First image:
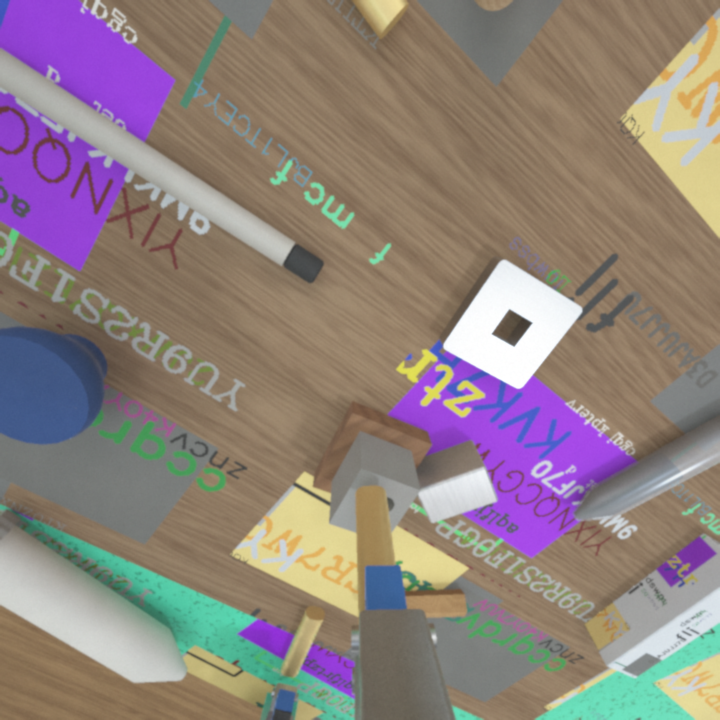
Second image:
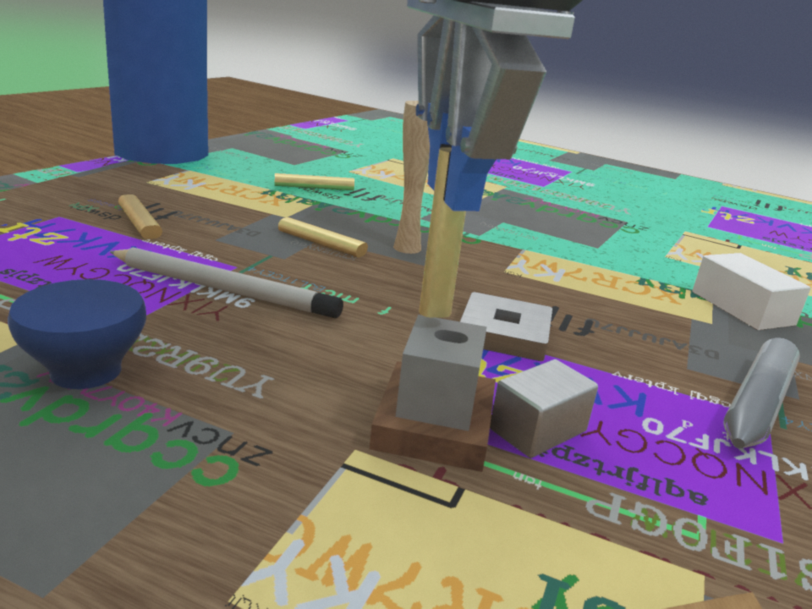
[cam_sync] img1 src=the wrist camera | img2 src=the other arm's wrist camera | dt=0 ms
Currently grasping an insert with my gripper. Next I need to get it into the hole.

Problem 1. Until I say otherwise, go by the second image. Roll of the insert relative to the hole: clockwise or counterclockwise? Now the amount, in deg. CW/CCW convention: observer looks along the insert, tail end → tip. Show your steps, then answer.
Across its tip, its midline runs from [419, 313] to [450, 312]
Matched to the hole, that would run from [419, 310] to [450, 315]
So it's rolled about 25° counterclockwise
Final answer: 25° counterclockwise

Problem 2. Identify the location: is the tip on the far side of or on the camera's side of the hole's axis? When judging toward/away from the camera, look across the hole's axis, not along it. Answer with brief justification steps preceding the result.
The second image: tip at [435, 312], hole at [451, 336]
The first image: tip at [370, 494], hole at [379, 503]
Let g be the gap along the axis, d the offset away from the second image's camera, and s the offset to the right in the second image
s ≈ -7.3 mm
In the second image it looks 7.9 mm out along the axis: 0.89 g + 0.47 d + 0.01 s = 7.9
In the first image it looks -3.7 mm out along the axis: 0.69 g - 0.65 d + 0.32 s = -3.7
Solving: g = 5.0 mm, d = 7.4 mm
Final answer: Far side
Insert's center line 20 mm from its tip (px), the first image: [374, 534]
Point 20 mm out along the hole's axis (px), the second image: [458, 287]
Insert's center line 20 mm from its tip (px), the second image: [441, 263]
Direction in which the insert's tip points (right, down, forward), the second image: [-0.11, 0.91, 0.41]
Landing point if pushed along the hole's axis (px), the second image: [433, 324]
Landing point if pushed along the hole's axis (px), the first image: [370, 485]

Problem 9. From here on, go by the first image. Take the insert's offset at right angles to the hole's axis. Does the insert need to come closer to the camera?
No.

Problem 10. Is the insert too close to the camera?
Yes.

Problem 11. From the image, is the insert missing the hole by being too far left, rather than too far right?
Yes

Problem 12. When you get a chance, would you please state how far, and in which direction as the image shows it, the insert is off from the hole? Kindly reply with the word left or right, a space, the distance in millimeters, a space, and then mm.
left 3.3 mm
